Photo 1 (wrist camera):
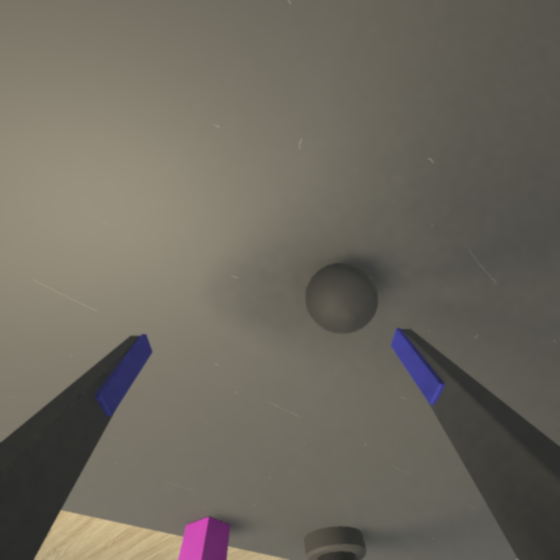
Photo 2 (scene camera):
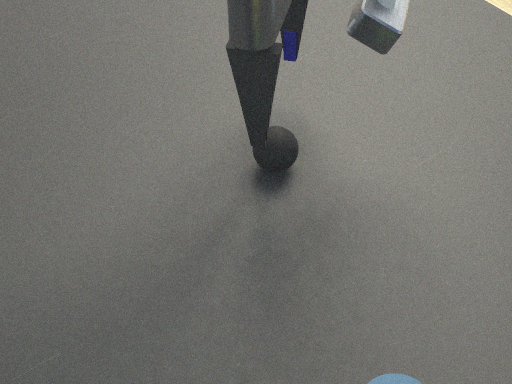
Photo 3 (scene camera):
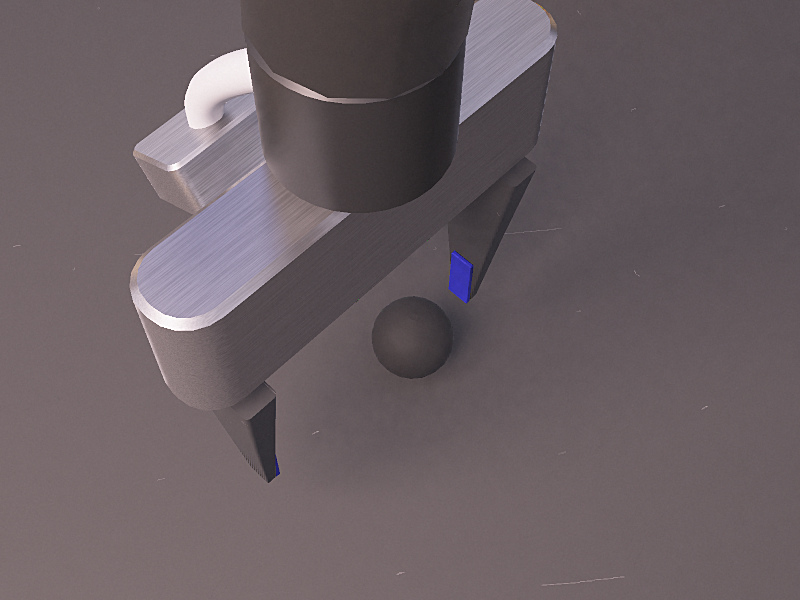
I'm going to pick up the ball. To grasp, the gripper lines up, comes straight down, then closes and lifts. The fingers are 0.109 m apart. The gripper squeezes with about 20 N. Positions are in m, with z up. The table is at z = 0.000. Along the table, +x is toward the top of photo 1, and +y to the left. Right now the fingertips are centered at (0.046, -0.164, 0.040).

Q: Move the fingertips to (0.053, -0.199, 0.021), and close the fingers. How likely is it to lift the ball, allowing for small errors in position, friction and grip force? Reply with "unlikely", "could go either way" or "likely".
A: likely

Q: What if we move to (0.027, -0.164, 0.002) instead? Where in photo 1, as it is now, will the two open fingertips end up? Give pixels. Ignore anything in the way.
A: (187, 323) and (357, 319)
